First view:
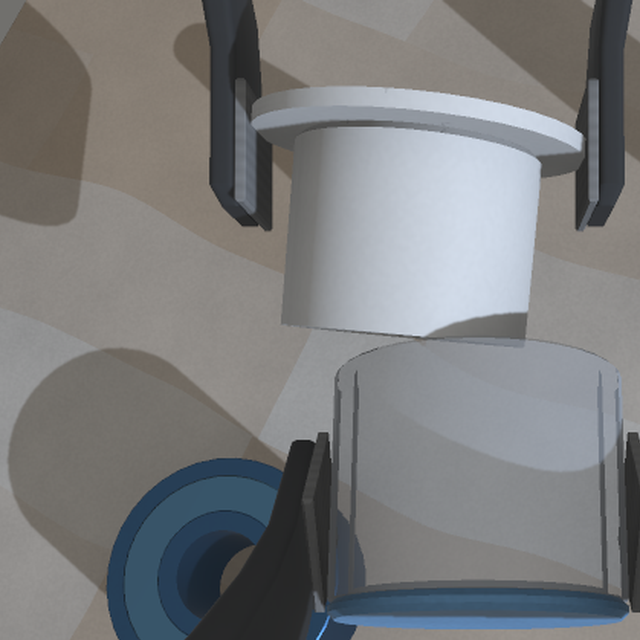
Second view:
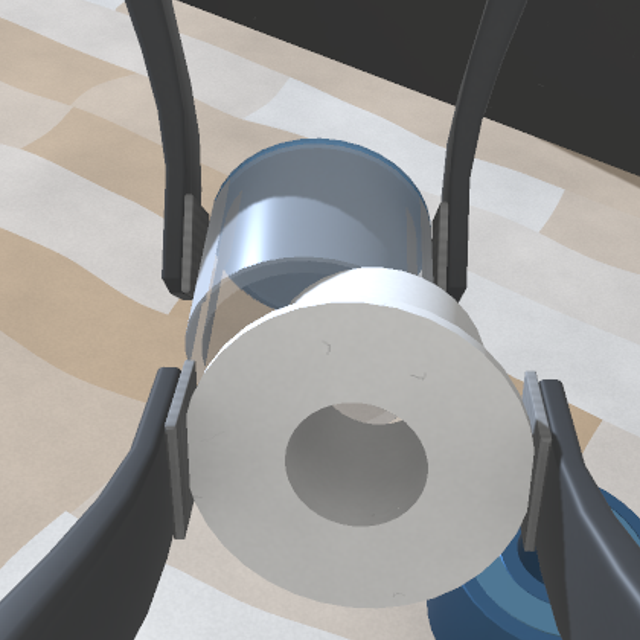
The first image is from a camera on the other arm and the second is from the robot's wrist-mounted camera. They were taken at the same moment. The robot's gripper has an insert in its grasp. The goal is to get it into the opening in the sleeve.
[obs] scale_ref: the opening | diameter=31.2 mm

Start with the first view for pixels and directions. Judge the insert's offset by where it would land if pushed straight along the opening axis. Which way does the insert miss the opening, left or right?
left

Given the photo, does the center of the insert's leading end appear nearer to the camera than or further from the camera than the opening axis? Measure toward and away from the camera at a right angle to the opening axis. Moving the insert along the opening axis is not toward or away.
nearer

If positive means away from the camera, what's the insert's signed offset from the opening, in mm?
-2.3 mm

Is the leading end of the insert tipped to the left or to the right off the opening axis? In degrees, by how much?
5° left

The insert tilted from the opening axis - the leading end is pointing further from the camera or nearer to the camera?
further

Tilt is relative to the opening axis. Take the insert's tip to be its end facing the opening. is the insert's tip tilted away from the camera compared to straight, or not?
yes

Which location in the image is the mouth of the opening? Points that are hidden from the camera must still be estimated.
[478, 381]

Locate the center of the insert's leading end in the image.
[403, 336]

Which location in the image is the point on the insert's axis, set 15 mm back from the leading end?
[414, 215]

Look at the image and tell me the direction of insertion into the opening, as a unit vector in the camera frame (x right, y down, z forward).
[0.00, 0.97, -0.24]

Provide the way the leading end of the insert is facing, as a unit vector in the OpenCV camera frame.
[-0.09, 0.99, 0.08]

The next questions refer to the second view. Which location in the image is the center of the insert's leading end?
[376, 371]

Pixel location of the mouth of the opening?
[310, 357]

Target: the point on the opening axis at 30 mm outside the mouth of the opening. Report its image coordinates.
[296, 527]

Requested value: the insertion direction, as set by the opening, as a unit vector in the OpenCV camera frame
[0.03, -0.70, 0.72]

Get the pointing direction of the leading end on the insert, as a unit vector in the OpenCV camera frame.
[0.11, -0.43, 0.90]

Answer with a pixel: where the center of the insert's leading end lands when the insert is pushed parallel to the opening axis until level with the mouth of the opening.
[376, 345]

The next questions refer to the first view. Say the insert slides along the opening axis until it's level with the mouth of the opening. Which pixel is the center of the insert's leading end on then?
[403, 375]
